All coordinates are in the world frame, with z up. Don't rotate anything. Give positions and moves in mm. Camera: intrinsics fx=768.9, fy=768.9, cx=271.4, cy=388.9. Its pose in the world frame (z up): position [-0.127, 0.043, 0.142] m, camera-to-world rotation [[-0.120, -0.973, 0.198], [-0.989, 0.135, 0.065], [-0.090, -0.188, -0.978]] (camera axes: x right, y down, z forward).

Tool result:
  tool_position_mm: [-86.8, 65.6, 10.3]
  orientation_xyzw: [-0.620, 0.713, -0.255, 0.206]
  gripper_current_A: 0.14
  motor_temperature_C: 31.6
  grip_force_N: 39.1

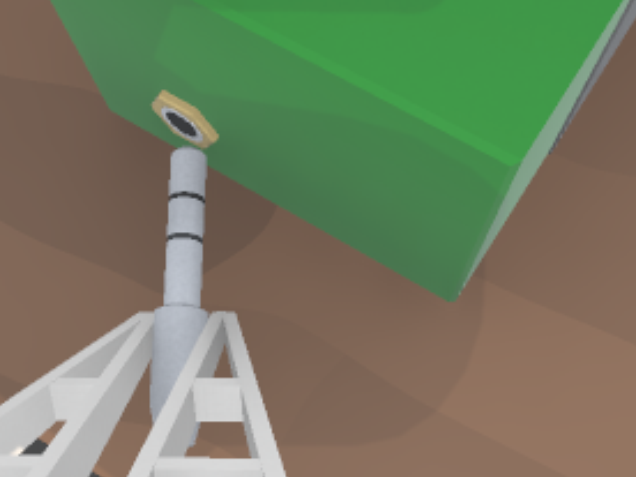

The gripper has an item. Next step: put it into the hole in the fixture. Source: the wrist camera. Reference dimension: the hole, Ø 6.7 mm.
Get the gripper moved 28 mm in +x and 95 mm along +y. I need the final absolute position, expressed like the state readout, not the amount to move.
[-58.8, 160.6, 10.3]
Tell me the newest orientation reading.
[-0.620, 0.713, -0.255, 0.206]
